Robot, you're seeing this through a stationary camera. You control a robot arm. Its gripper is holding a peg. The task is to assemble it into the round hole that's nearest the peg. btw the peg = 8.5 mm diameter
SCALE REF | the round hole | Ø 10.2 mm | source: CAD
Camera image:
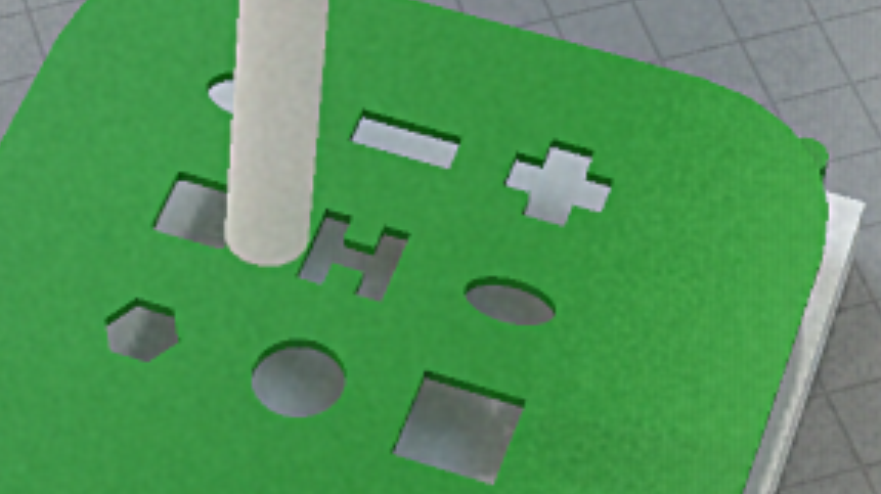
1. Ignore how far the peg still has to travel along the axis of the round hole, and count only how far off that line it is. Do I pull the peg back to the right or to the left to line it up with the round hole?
right

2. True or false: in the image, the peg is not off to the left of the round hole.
False

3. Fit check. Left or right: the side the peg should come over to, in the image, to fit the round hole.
Right

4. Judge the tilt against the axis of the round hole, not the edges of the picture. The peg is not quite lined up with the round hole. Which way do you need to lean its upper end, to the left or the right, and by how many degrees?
To the left, 4°

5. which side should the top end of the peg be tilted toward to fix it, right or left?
left

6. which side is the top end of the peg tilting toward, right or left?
right

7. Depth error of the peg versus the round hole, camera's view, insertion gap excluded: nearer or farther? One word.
farther

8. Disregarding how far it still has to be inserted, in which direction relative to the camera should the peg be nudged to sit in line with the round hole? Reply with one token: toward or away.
toward

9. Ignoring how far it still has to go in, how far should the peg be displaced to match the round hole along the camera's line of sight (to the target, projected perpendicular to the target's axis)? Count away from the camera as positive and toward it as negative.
-1.6 mm

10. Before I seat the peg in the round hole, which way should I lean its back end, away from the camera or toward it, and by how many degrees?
Toward the camera, by 7 degrees.

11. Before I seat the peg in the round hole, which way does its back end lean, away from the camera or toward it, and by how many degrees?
Away from the camera, by 7 degrees.
